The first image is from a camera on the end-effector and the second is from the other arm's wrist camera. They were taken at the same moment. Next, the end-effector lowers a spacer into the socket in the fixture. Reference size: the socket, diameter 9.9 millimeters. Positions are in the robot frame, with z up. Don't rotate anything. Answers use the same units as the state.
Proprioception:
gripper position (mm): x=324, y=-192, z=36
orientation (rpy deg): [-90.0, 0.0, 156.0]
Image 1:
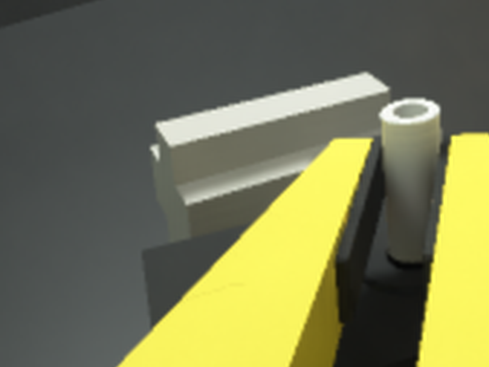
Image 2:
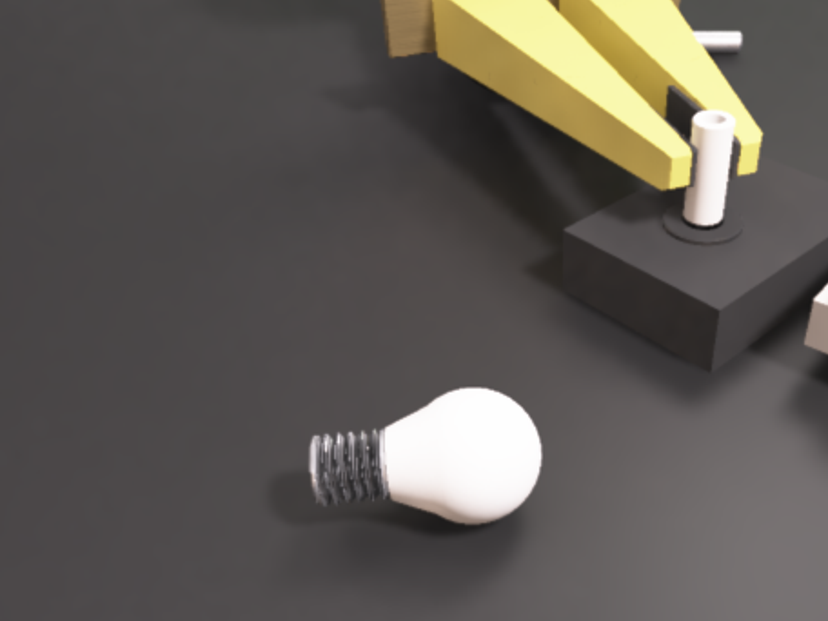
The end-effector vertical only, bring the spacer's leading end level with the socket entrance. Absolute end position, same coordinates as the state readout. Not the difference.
x=324, y=-192, z=35

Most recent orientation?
[-90.0, 0.0, 156.0]
